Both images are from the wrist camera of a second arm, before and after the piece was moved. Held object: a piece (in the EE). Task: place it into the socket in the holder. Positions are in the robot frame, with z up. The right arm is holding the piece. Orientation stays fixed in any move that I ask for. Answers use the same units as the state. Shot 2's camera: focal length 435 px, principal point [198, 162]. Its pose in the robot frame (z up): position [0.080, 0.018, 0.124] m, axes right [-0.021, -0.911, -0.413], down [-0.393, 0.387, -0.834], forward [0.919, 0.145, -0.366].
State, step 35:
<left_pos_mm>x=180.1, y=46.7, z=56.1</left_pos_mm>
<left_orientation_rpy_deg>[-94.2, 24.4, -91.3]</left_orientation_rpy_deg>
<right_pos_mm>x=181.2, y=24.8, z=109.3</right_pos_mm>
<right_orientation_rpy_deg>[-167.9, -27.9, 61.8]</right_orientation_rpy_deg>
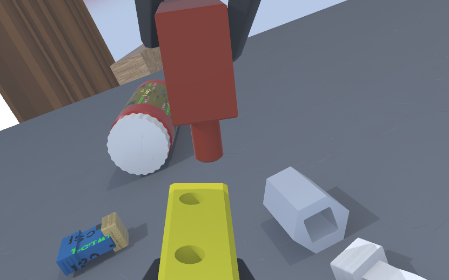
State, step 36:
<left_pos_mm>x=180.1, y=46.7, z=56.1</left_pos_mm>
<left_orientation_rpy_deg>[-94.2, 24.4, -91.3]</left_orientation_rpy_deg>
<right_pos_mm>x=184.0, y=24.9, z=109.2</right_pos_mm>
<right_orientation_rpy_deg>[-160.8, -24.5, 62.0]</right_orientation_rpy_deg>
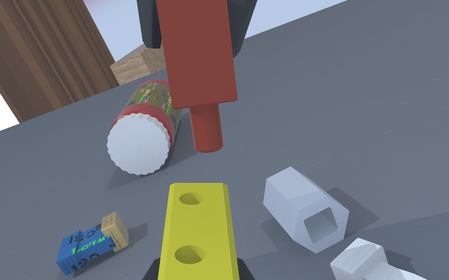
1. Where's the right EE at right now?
x=184.0, y=24.9, z=109.2

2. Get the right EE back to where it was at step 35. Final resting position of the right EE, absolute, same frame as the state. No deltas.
x=181.2, y=24.8, z=109.3
